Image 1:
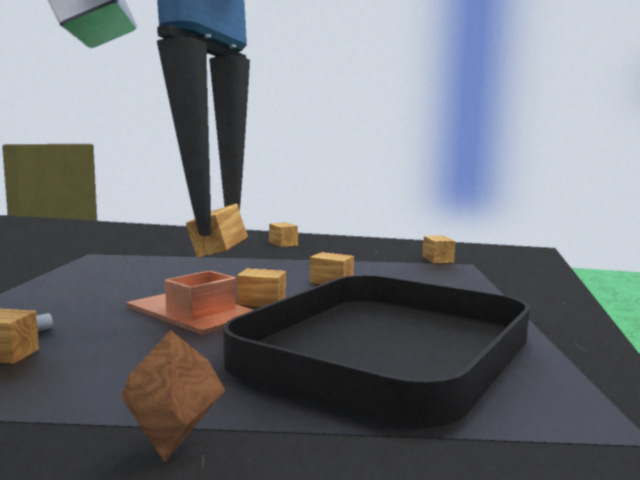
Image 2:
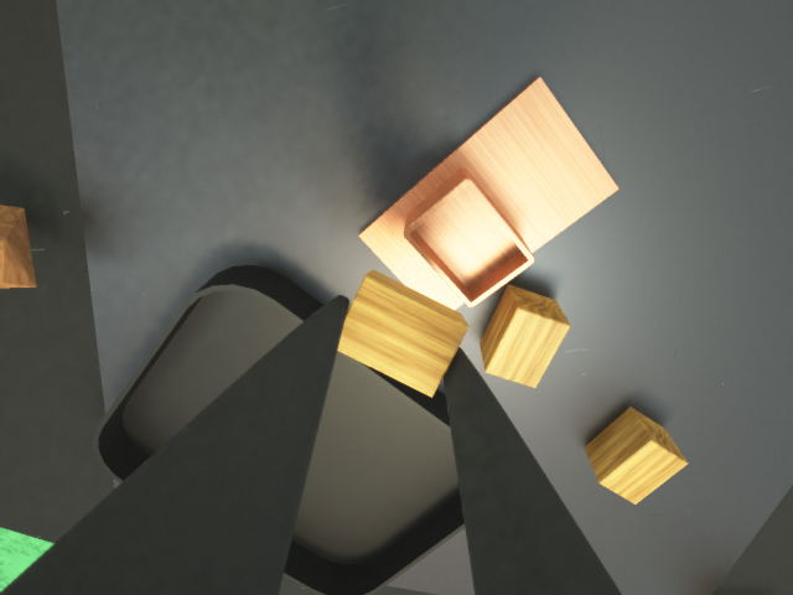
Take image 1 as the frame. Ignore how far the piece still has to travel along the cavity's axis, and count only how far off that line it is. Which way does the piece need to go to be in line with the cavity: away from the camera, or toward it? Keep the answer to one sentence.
It needs to go away from the camera.

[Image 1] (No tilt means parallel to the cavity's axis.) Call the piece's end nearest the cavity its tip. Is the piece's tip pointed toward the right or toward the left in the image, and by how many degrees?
Toward the right, 18°

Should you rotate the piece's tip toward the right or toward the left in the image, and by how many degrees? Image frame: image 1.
Toward the left, 18°

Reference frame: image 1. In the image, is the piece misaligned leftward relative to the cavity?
No

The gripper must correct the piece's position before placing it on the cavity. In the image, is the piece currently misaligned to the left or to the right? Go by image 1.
To the right
